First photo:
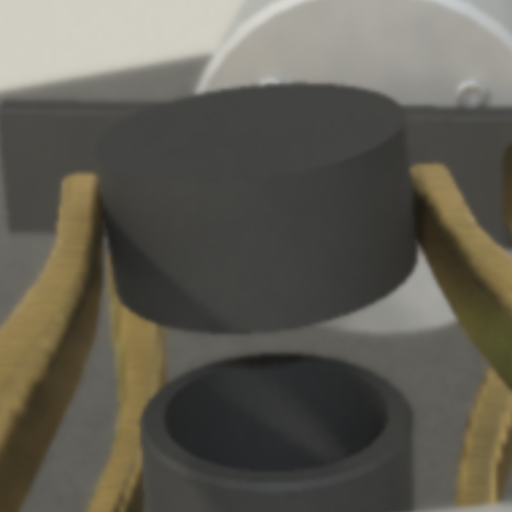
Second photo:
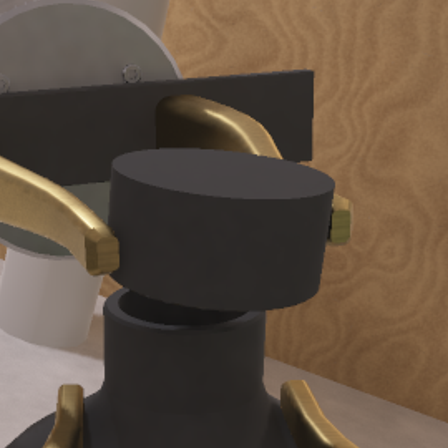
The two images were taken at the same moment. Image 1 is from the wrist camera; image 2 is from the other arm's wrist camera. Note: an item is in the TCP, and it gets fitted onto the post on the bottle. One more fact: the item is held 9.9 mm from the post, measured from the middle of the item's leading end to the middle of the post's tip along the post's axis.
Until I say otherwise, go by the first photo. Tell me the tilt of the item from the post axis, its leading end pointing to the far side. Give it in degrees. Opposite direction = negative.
-1.2
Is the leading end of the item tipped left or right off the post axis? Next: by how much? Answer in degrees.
right, 4.4 deg
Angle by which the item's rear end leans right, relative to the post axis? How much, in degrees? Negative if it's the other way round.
-4.4
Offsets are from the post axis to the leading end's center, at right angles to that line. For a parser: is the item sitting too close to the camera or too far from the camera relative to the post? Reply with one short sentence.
It is too far from the camera.
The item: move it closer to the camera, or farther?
Closer
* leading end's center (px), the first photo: x=265, y=269
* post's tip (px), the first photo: x=275, y=412
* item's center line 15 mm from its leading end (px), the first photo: x=250, y=142
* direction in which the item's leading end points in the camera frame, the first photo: [0.12, 0.96, 0.27]
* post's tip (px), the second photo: x=184, y=302
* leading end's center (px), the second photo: x=211, y=274
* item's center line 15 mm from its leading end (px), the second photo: x=221, y=181
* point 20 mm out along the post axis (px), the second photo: x=186, y=191
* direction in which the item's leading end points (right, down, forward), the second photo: [-0.07, 0.93, 0.37]
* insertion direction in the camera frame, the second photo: [0.01, 0.93, 0.36]
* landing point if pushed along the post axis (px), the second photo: x=210, y=331
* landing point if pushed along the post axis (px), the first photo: x=268, y=348
